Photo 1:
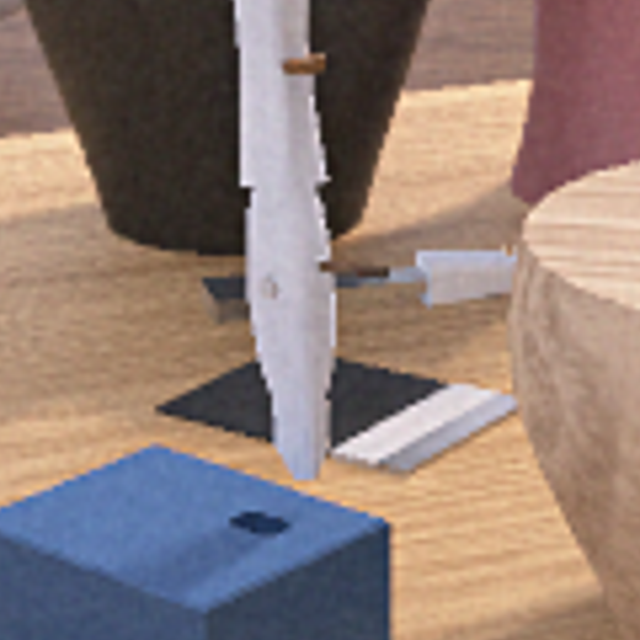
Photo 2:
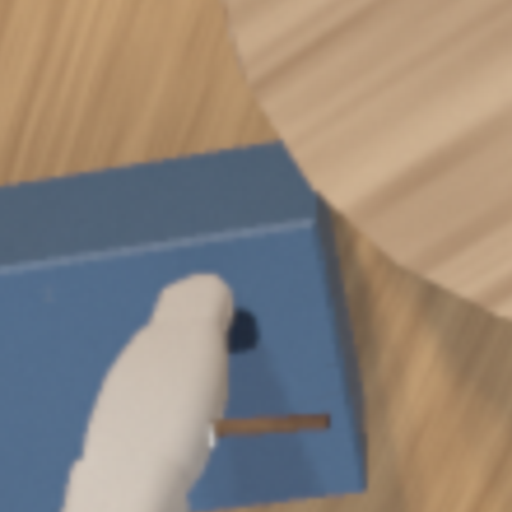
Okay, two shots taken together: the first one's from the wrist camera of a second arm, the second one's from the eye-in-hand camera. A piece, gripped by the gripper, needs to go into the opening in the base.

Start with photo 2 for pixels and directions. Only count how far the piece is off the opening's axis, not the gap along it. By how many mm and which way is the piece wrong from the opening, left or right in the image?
1 mm left

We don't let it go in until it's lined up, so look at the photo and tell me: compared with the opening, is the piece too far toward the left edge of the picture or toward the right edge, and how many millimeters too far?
Toward the left edge, 1 mm

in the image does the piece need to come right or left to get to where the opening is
right

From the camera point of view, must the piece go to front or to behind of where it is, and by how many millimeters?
To behind, 6 mm

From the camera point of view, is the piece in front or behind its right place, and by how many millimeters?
In front, 6 mm

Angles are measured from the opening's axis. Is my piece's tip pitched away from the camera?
Yes.

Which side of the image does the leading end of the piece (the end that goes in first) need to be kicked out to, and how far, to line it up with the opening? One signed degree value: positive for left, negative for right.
8°

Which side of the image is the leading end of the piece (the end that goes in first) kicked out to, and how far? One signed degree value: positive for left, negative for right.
-8°
